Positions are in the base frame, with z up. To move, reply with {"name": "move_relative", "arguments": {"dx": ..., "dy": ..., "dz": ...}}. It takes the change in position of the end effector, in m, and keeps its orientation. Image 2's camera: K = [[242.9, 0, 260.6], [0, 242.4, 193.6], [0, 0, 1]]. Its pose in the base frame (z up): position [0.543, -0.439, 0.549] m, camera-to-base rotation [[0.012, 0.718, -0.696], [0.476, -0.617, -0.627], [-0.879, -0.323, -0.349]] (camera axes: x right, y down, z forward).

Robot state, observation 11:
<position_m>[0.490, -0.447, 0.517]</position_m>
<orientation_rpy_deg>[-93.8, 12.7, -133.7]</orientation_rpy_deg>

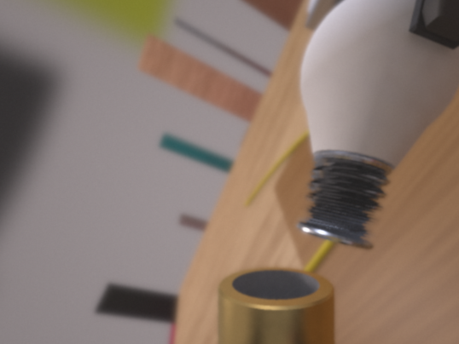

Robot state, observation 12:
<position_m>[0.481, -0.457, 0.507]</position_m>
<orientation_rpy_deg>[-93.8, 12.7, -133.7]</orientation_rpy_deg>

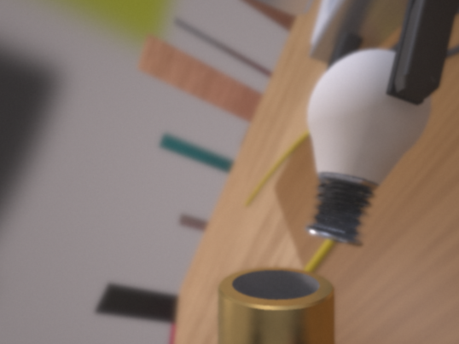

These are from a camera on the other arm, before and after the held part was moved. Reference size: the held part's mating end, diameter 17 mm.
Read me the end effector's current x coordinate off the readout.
0.481 m
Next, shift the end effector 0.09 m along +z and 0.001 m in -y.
{"name": "move_relative", "arguments": {"dx": 0.000, "dy": -0.001, "dz": 0.090}}
